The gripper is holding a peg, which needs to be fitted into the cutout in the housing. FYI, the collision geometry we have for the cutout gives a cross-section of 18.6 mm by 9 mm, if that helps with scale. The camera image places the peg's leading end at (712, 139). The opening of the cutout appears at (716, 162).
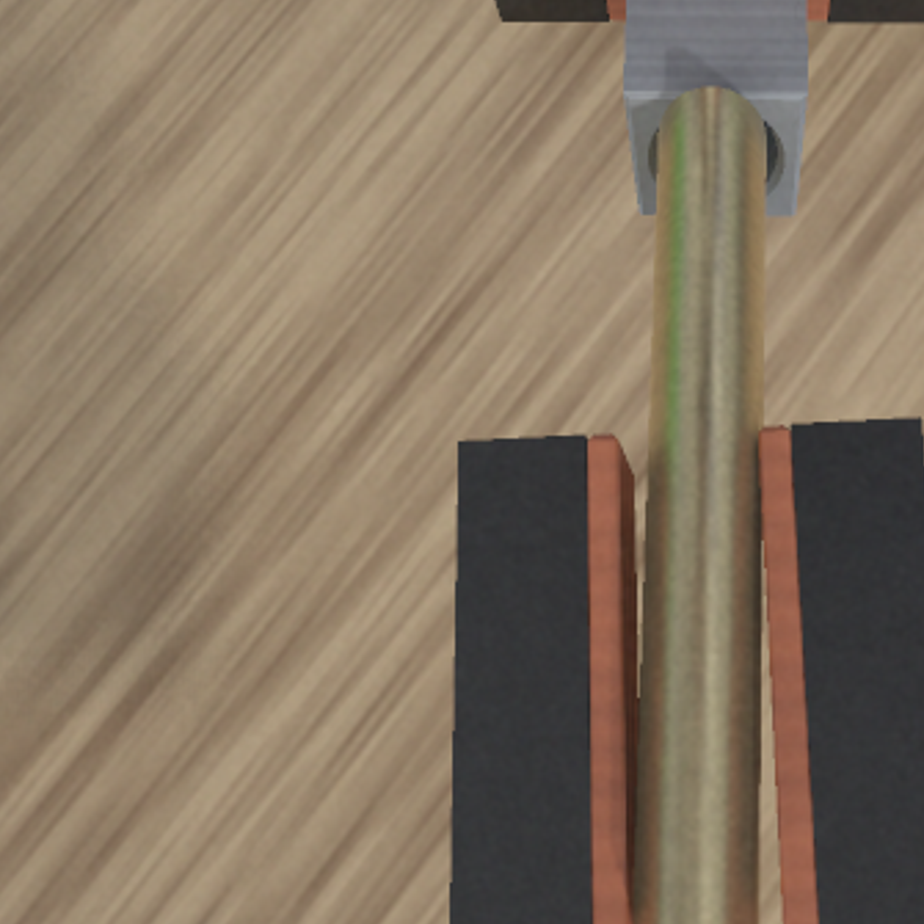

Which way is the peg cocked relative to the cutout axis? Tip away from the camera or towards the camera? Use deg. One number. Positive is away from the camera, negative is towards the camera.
0

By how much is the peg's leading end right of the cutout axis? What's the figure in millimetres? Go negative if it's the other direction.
-0.3

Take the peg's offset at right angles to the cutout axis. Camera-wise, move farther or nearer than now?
Farther

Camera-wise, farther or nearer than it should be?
Nearer

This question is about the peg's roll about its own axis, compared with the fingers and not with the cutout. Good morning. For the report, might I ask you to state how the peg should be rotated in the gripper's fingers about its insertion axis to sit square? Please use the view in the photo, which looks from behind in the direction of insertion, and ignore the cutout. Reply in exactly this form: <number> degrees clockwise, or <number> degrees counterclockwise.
3 degrees counterclockwise

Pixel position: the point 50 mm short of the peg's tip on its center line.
(696, 888)

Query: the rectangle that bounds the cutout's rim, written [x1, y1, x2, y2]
[655, 109, 777, 208]

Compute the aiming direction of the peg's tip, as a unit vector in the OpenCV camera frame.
[0.03, -0.93, 0.36]

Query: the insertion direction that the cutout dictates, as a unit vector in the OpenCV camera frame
[0.02, -0.93, 0.36]

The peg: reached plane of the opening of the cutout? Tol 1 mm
yes

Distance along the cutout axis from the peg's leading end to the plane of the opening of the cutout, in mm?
0.2 mm

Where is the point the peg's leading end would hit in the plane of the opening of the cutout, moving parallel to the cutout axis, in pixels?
(712, 137)

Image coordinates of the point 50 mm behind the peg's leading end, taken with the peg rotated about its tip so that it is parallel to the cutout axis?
(701, 889)
